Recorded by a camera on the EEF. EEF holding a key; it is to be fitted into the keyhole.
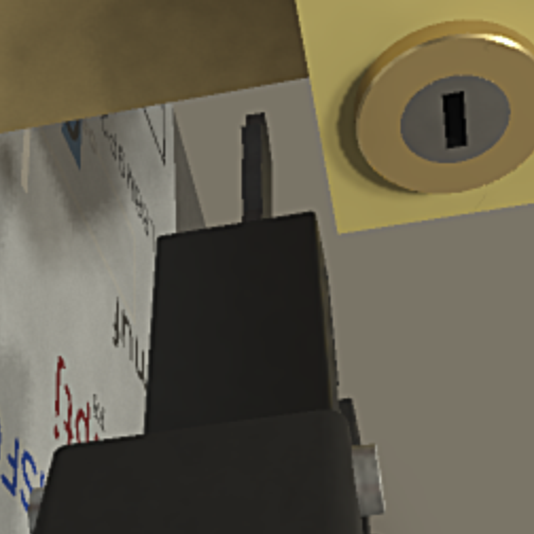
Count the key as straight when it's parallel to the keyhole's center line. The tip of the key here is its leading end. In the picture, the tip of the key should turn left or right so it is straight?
left
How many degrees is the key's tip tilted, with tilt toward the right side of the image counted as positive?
2°
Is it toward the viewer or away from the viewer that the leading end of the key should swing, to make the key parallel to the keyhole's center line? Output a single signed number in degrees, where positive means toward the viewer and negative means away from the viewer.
+2
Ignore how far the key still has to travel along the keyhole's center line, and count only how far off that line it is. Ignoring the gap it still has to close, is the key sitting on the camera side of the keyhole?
Yes
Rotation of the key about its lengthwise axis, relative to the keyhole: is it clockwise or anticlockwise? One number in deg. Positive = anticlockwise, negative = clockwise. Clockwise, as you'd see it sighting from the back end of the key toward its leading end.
0
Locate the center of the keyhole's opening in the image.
(454, 120)
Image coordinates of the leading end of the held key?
(257, 121)
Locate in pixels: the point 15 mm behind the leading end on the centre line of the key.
(255, 193)
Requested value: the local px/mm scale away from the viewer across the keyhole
5.8
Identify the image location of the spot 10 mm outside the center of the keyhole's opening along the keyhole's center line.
(465, 167)
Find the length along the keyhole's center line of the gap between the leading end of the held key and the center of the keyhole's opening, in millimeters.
4.5 mm
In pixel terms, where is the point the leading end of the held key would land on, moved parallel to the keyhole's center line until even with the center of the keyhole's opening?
(256, 101)
